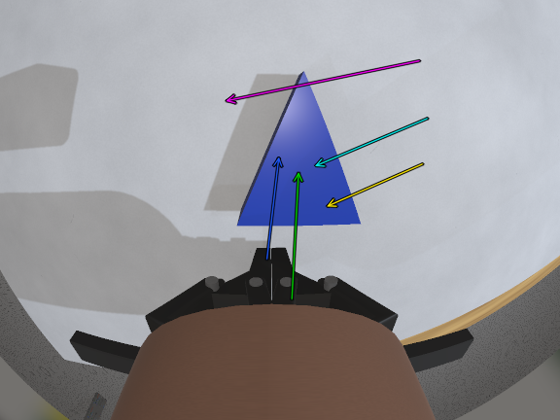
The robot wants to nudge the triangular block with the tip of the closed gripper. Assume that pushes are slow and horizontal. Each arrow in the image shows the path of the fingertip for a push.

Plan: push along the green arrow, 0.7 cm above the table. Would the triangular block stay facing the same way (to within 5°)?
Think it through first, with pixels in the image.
The push goes from (291, 299) to (298, 173).
In the image, it goes mostly up.
The center of mass is at (299, 172).
The push's line passes through the center of mass.
Pushing up, through the center of mass, slides it with almost no turn.
Answer: Yes.
